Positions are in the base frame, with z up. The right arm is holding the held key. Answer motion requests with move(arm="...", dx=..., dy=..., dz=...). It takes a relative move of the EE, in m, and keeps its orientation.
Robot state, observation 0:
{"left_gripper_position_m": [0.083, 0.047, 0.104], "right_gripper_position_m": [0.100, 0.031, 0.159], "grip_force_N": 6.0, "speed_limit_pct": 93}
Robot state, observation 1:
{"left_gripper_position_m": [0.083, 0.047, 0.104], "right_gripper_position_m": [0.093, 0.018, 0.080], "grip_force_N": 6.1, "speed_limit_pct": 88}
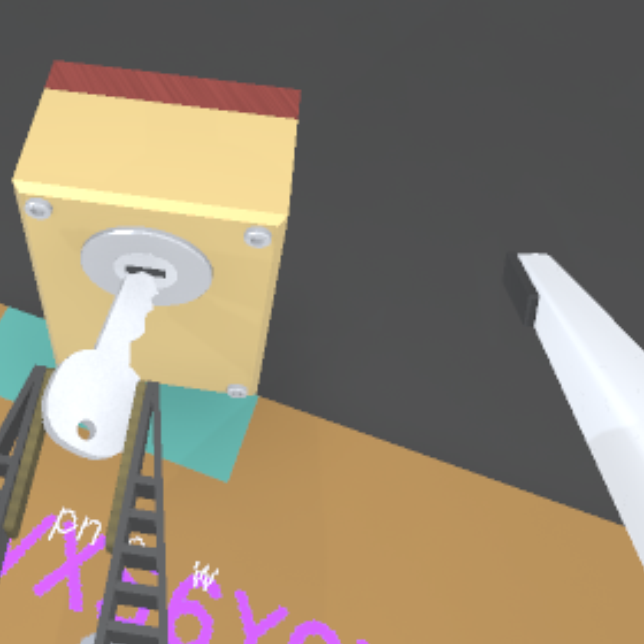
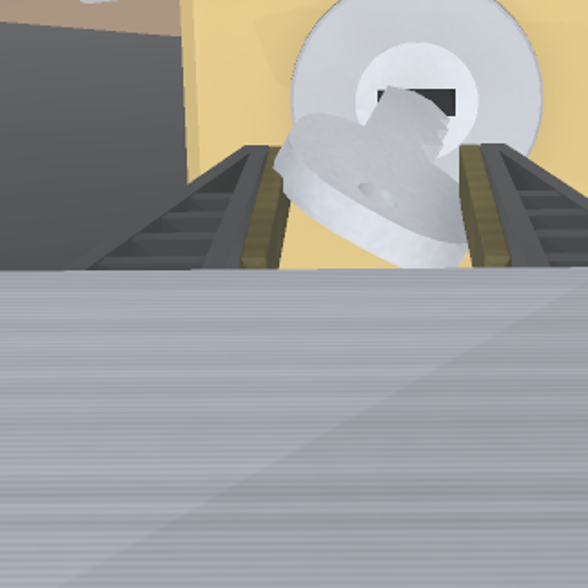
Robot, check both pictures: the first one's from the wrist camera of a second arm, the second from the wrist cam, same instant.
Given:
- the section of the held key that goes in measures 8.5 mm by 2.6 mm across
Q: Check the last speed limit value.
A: 88%
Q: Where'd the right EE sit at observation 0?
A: [0.100, 0.031, 0.159]
